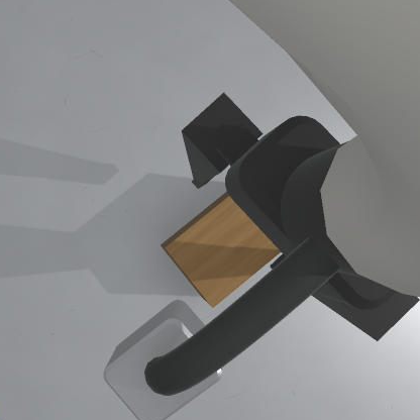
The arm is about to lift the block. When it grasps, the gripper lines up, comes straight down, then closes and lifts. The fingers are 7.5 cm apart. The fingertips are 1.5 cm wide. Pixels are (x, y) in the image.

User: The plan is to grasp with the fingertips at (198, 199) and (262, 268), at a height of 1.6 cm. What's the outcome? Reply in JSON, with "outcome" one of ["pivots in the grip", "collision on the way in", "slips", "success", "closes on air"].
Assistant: {"outcome": "success"}
